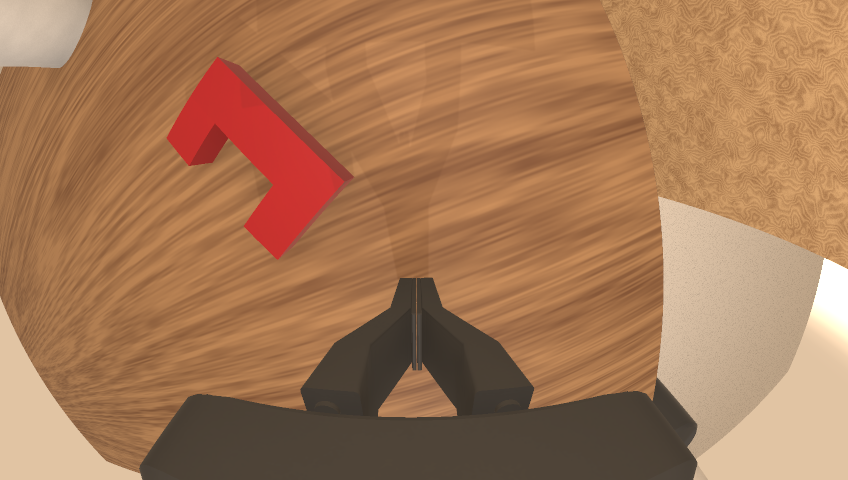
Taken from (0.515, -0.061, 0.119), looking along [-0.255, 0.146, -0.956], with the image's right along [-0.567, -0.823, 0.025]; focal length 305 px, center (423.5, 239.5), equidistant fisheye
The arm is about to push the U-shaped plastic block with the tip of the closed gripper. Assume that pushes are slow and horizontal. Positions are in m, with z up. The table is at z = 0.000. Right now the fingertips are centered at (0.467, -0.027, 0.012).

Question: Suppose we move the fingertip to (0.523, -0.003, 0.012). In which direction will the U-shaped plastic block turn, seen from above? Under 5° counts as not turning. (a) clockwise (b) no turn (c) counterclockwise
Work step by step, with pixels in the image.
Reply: The push goes from (416, 304) to (281, 226).
In the image, it goes mostly left.
The center of mass is at (256, 147). Projected to the push's height, it's at (251, 147).
The push's line passes below the center of mass.
Pushing left, below the center of mass, turns it clockwise.
Answer: a
